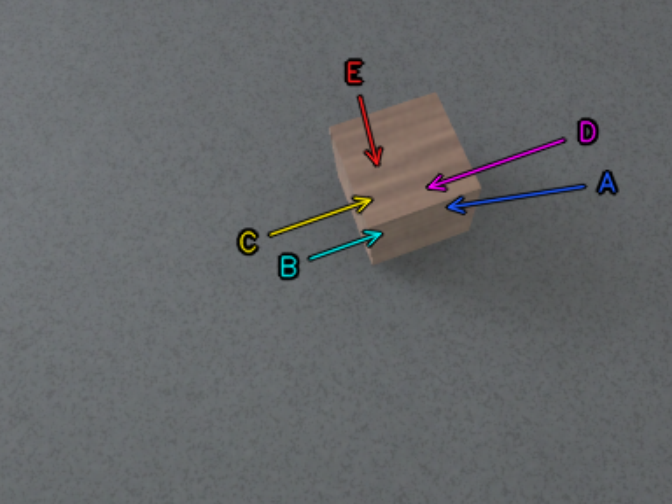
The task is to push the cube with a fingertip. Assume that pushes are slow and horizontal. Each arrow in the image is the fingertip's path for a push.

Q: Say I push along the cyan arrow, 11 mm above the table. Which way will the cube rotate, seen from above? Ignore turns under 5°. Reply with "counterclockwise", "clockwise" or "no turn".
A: counterclockwise
